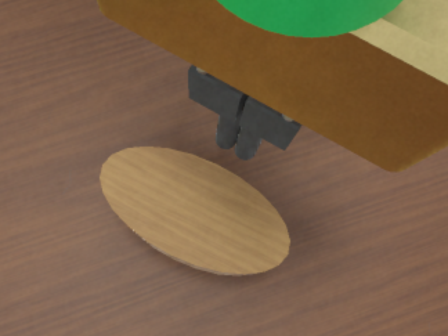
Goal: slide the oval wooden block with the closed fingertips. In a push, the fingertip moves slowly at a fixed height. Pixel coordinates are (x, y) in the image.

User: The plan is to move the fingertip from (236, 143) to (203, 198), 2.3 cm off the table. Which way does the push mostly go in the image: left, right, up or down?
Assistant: down

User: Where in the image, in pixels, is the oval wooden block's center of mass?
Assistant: (193, 214)

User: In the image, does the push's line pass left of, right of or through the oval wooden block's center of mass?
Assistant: Through it

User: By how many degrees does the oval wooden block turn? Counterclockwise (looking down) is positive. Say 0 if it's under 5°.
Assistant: 0
